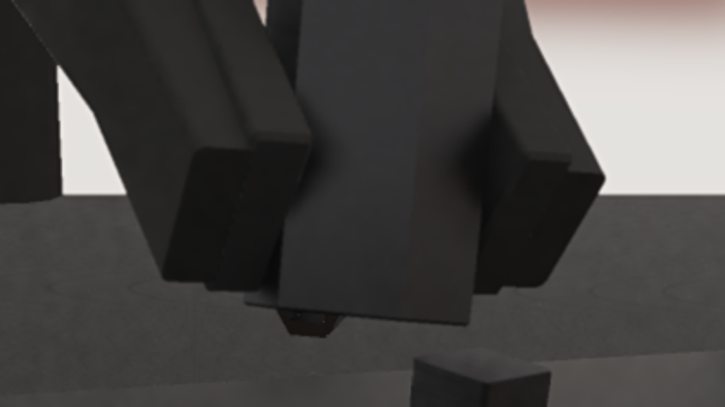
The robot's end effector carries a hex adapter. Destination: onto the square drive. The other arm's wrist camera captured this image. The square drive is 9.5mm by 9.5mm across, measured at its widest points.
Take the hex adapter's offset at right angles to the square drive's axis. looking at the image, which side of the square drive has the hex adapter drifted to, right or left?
left
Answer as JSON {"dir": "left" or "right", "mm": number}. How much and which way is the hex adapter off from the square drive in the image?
{"dir": "left", "mm": 12.1}
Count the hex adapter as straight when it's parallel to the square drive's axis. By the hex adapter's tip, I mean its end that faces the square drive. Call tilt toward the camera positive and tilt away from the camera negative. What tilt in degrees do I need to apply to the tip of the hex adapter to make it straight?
-11.7°
